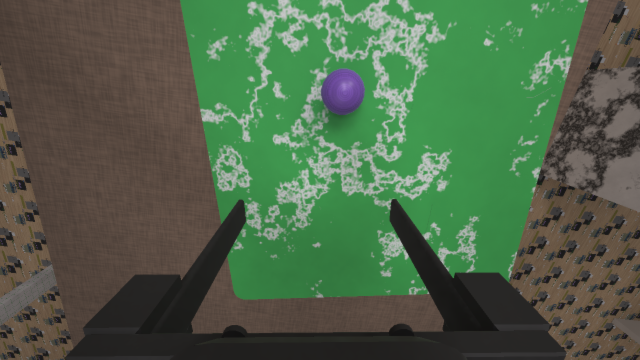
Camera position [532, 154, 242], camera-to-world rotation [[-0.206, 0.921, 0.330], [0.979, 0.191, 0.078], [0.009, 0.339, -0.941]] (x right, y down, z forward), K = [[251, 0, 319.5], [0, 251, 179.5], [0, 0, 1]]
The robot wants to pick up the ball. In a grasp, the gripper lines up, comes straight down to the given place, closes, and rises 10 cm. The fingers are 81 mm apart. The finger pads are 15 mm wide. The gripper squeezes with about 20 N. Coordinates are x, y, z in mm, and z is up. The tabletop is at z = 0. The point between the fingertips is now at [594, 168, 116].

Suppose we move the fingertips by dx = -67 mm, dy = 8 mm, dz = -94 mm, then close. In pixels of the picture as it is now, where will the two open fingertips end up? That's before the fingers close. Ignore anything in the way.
[294, 89] and [391, 89]

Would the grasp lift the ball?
Yes.

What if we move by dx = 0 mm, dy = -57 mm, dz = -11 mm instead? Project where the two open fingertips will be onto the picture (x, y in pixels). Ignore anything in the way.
[151, 184] and [291, 184]

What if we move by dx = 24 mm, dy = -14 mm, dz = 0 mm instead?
[217, 242] and [355, 242]

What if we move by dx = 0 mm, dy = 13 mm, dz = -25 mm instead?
[275, 196] and [397, 196]

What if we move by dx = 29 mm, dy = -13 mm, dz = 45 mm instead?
[177, 313] and [368, 311]

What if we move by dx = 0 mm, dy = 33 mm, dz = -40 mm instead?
[306, 194] and [419, 193]

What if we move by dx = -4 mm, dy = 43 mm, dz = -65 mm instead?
[320, 179] and [420, 179]

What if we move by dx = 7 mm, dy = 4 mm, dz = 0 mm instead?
[251, 222] and [393, 222]
